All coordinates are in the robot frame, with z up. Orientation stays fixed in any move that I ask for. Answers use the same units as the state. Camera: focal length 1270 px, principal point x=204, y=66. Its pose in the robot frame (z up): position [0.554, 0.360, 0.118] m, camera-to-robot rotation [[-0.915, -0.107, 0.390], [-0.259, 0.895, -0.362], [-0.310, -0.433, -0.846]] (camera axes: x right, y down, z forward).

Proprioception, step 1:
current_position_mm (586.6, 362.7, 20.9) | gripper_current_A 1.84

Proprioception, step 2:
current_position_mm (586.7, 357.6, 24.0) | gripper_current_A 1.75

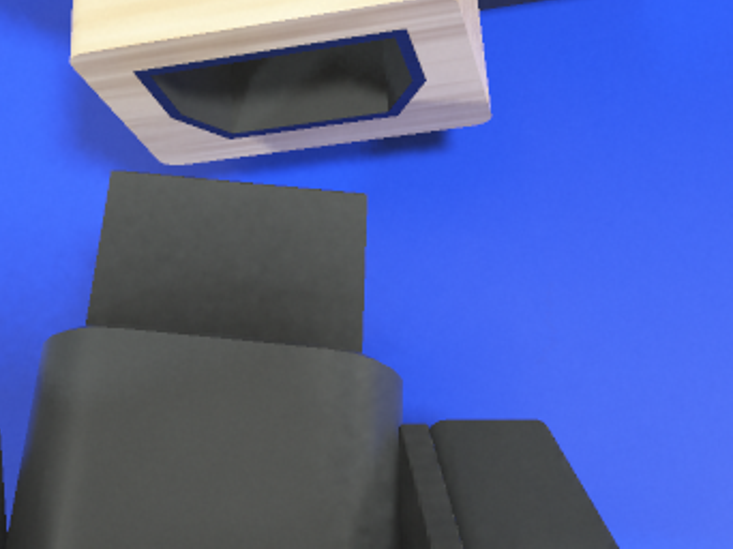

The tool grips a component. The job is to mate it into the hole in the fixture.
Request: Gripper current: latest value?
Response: 1.75 A
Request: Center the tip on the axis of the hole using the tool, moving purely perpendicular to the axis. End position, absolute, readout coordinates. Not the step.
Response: (581.8, 356.2, 24.3)
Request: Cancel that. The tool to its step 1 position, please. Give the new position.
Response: (586.6, 362.7, 20.9)
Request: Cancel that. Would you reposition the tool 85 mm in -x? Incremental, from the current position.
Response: (-85.0, 0.0, 0.0)
